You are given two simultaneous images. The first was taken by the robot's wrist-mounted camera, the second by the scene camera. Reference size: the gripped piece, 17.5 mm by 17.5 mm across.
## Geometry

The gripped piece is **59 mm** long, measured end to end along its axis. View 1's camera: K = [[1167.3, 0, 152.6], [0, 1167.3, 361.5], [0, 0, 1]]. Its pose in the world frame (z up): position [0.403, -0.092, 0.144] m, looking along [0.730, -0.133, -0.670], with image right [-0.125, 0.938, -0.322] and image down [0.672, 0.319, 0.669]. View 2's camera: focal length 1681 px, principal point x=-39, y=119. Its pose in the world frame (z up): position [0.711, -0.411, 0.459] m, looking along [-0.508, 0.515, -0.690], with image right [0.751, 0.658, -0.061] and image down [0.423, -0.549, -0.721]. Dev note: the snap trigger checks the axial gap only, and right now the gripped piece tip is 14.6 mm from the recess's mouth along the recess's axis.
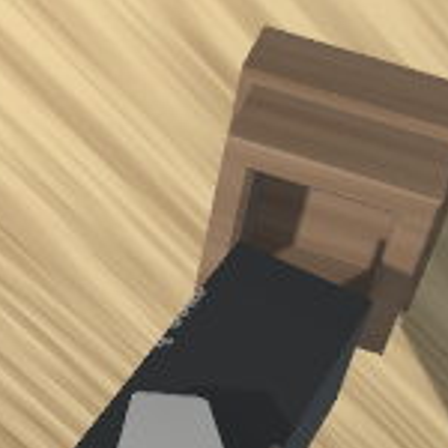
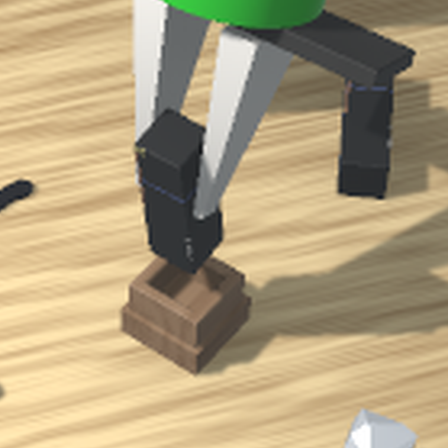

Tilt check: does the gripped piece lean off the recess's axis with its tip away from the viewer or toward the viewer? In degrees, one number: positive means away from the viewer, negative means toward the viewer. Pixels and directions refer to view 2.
7
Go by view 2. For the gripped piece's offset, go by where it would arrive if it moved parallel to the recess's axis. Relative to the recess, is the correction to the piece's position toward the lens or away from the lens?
Toward the lens
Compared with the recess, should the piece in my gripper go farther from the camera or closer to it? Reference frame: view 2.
It should go closer to the camera.
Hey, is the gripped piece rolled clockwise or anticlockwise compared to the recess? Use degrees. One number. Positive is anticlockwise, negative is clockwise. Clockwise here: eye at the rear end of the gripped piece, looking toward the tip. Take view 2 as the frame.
0
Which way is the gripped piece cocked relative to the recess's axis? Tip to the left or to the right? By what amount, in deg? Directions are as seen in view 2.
right, 6 deg
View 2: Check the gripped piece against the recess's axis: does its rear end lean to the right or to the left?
left
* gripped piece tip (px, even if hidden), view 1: x=290, y=320
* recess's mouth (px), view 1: x=308, y=252
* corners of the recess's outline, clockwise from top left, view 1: x=253, y=175, x=397, y=220, x=358, y=325, x=227, y=282
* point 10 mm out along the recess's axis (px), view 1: x=289, y=300
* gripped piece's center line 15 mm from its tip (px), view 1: x=238, y=395
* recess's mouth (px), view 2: x=187, y=278
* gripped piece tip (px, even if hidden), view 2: x=187, y=246
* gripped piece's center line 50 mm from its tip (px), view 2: x=175, y=154
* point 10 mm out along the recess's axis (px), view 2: x=188, y=258
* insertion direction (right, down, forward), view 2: [0.06, 0.72, 0.69]
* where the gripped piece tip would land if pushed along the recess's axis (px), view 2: x=185, y=275
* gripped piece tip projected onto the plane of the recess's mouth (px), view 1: x=317, y=248
